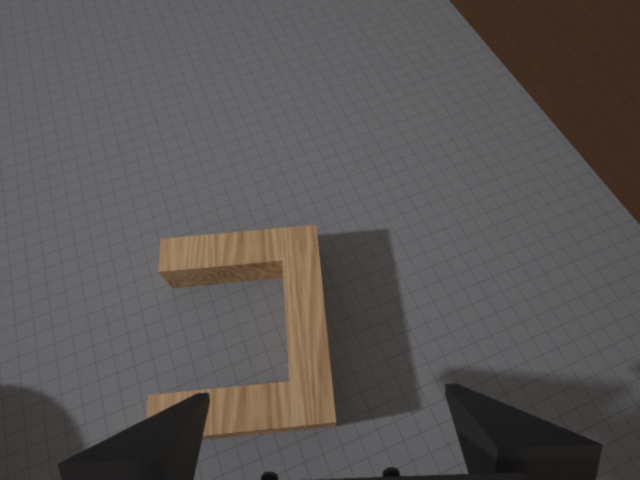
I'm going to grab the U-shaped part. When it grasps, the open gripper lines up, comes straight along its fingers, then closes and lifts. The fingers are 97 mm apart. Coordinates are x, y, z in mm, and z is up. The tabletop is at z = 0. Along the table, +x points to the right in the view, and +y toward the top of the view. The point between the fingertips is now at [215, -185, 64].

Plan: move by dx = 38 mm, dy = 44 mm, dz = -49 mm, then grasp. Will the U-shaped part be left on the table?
Yes.

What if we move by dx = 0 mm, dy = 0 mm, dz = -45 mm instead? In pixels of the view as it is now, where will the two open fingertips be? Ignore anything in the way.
[231, 409] and [424, 402]

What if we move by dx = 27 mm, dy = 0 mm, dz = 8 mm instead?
[272, 393] and [517, 384]

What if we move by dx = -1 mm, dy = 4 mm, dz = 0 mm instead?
[207, 386] and [440, 378]

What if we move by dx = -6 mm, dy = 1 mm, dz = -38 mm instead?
[215, 405] and [413, 398]

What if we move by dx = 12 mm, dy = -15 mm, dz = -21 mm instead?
[244, 440] and [465, 432]

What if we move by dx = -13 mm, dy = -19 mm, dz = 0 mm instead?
[170, 446] and [416, 437]
